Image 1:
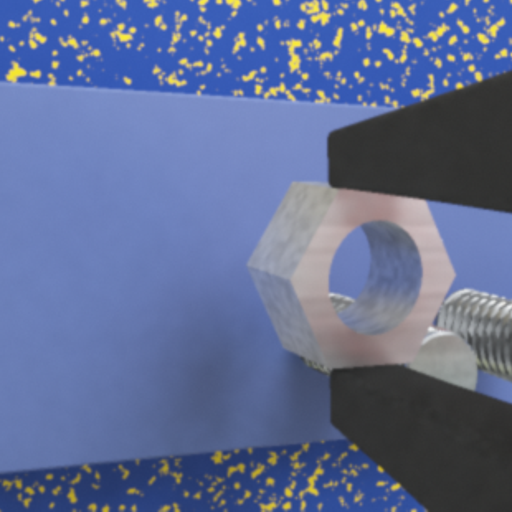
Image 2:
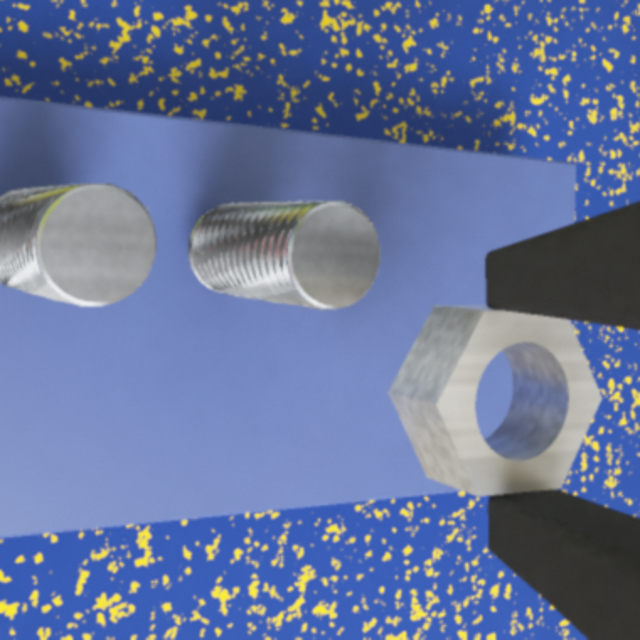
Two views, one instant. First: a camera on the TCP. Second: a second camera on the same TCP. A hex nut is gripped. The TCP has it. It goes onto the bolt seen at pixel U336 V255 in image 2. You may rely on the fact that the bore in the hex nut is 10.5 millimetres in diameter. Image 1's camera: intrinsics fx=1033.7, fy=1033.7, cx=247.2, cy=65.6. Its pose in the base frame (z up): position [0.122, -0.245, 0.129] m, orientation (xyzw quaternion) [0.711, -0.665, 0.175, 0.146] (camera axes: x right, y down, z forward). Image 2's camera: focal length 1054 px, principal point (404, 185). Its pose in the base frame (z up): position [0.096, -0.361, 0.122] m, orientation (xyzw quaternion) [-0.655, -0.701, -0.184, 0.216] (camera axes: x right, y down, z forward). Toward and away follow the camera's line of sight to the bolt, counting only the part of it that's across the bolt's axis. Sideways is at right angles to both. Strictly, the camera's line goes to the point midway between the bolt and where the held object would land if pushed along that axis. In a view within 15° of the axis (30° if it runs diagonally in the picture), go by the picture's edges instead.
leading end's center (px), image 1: (326, 263)
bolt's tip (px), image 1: (442, 378)
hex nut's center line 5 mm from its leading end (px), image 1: (355, 271)
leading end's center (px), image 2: (469, 389)
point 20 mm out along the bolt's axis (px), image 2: (469, 263)
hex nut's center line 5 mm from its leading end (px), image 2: (500, 396)
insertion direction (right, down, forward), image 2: [-0.54, 0.03, 0.84]
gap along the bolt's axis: 0.5 mm
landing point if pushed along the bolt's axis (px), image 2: (466, 388)
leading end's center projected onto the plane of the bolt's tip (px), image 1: (324, 262)
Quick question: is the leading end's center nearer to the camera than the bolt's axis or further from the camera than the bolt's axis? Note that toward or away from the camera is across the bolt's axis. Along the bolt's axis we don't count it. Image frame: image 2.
further
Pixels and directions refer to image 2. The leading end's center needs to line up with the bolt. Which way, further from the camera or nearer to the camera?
nearer
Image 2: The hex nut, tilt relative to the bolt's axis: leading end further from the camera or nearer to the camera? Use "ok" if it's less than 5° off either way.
ok
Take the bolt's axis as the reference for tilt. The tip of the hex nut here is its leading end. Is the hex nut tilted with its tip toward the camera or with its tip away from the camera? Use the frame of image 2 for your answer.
It's tilted 2° with its tip away from the camera.
